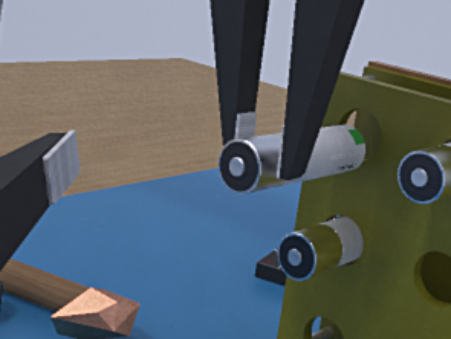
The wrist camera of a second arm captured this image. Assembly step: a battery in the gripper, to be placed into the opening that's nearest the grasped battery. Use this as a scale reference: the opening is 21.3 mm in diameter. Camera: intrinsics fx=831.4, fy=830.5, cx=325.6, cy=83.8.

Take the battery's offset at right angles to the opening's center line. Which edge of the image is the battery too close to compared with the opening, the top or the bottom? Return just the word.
bottom
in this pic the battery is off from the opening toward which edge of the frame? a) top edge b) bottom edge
b
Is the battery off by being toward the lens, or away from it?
Away from the lens, 1 mm.
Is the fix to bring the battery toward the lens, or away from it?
Toward the lens, 1 mm.
